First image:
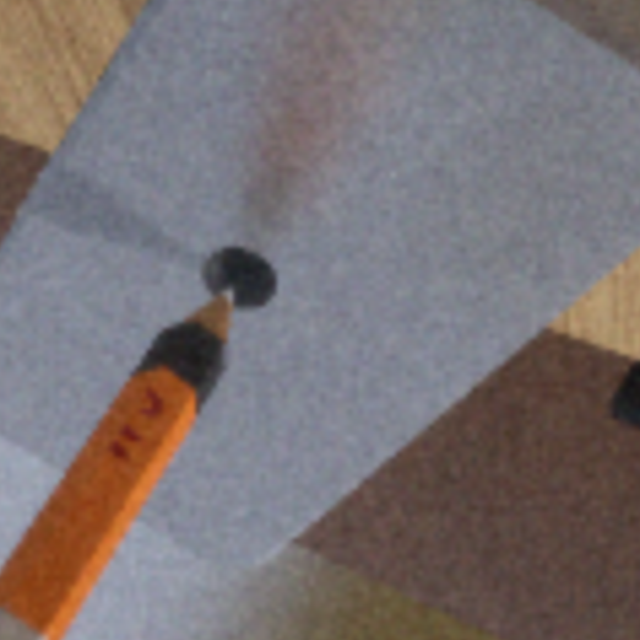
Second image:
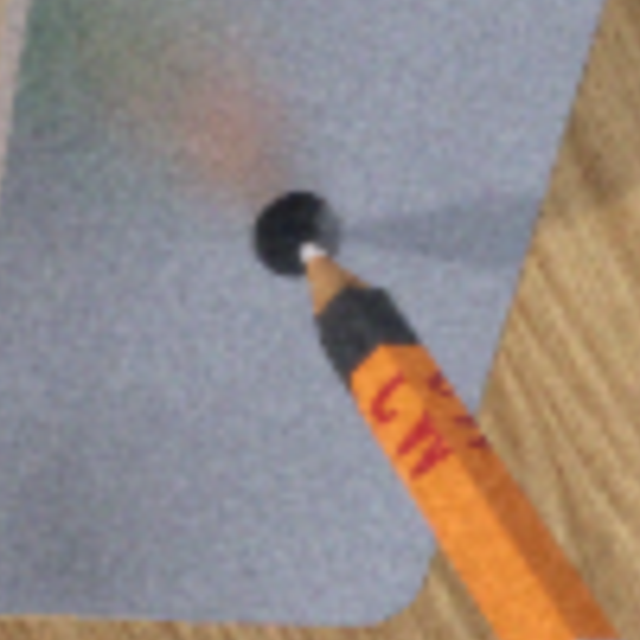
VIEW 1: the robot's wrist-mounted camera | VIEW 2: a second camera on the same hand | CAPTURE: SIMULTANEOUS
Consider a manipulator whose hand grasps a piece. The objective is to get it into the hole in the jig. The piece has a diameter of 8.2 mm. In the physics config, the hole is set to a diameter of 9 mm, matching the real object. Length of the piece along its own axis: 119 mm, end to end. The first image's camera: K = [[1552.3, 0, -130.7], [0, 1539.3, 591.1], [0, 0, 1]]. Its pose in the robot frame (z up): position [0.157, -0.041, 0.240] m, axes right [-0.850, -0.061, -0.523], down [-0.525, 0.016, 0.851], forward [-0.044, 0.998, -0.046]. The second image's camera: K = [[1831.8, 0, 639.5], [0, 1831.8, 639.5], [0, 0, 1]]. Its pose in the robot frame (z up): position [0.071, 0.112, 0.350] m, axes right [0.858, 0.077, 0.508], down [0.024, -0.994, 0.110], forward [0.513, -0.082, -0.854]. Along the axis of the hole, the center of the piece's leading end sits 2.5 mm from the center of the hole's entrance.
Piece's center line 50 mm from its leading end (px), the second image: [523, 583]
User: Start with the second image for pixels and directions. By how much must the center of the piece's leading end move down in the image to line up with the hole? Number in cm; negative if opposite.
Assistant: -0.01
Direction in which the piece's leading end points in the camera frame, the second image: [-0.45, -0.66, 0.60]
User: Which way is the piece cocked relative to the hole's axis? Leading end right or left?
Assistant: Left
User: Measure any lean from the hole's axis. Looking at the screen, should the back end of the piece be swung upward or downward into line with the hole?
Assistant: upward
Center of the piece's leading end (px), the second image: [307, 247]
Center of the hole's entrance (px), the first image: [238, 279]
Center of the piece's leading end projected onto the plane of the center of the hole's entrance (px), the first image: [237, 277]
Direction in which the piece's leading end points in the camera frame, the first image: [0.47, -0.64, 0.61]
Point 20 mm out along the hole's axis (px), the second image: [360, 332]
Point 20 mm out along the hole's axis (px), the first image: [183, 394]
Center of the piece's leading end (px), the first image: [230, 291]
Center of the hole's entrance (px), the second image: [298, 235]
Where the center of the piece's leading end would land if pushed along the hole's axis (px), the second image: [300, 236]
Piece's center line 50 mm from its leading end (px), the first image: [56, 564]
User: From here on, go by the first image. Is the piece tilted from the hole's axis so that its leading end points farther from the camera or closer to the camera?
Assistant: Farther
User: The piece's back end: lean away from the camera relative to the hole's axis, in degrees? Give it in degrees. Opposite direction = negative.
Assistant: -6.5
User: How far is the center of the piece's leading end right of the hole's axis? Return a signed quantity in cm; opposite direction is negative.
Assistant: -0.02
